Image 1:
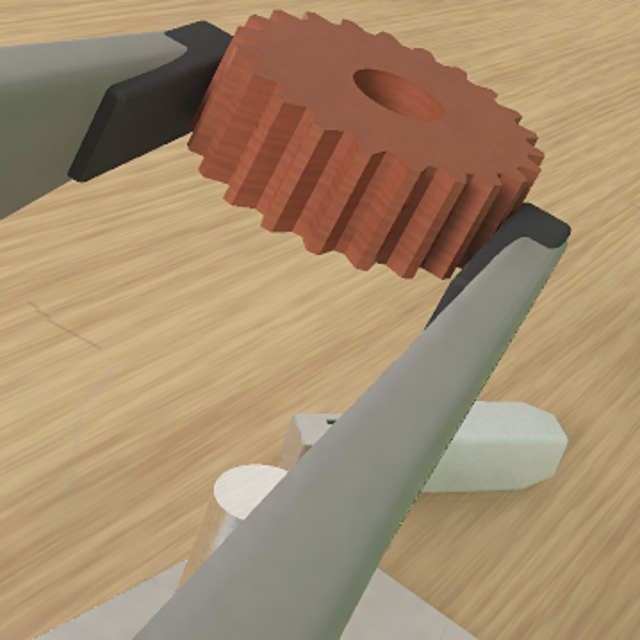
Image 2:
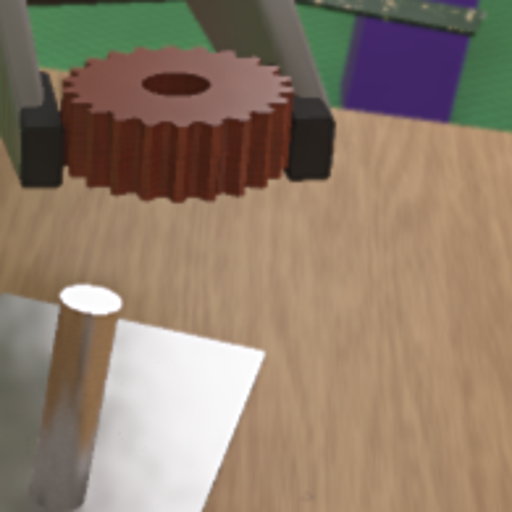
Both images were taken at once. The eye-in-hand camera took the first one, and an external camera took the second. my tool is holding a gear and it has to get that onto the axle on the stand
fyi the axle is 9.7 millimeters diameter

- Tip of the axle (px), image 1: (263,493)
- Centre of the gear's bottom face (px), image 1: (351,185)
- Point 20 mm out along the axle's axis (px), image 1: (321,337)
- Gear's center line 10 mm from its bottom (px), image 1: (391,111)
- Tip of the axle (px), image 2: (91,299)
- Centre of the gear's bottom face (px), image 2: (171,158)
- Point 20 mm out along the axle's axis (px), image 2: (110,188)
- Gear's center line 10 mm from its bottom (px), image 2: (175,97)
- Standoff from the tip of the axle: 31.0 mm
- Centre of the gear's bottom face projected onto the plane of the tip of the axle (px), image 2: (137,337)
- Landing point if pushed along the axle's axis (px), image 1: (266,415)

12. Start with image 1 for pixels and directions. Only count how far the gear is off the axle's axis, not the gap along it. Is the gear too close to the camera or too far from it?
Too far

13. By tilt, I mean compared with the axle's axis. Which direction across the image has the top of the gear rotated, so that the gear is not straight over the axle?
Right

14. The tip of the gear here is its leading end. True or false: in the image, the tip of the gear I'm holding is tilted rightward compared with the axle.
False
